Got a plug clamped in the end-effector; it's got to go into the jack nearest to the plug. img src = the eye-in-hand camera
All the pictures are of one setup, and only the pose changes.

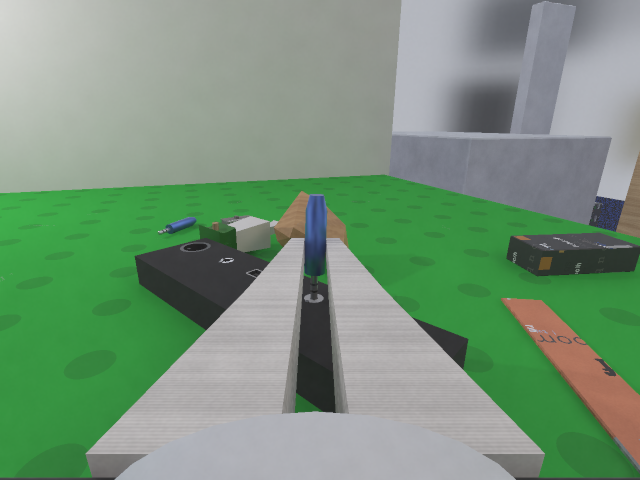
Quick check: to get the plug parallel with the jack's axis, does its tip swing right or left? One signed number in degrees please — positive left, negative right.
-1
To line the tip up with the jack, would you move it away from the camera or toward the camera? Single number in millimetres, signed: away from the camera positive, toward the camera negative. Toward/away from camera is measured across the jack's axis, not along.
3
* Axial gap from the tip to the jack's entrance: 1 mm

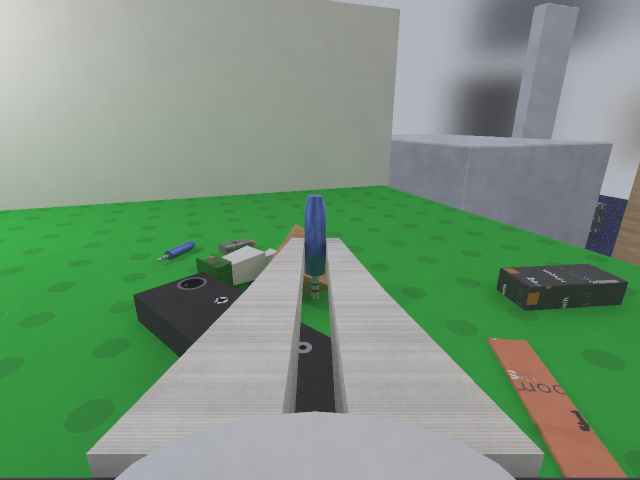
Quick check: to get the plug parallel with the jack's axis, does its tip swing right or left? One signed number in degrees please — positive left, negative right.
0
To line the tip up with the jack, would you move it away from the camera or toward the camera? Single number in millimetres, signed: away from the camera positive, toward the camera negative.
0
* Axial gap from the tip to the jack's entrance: 28 mm
